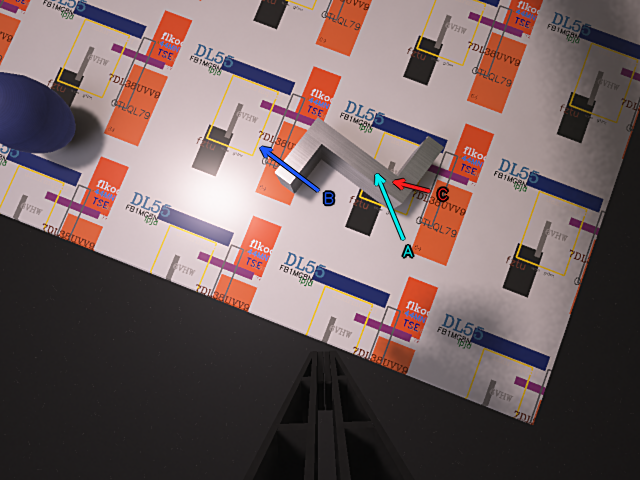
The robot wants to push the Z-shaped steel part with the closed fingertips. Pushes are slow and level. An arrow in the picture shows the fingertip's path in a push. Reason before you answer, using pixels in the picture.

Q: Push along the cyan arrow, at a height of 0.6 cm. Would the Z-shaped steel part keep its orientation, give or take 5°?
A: Center of mass: (356, 167)
Path: (403, 238) to (377, 175)
Looking along the push, its line passes 1.7 cm right of the center of mass.
Pushing on the right turns it counterclockwise.
Answer: No.
